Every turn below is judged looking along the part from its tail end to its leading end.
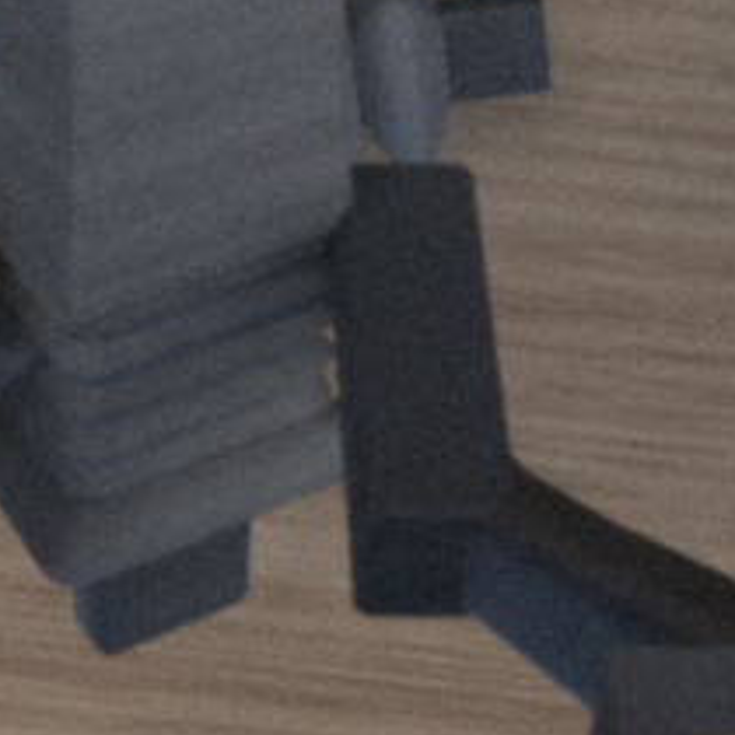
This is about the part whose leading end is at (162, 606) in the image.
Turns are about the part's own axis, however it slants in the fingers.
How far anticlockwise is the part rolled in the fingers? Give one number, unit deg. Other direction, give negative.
28
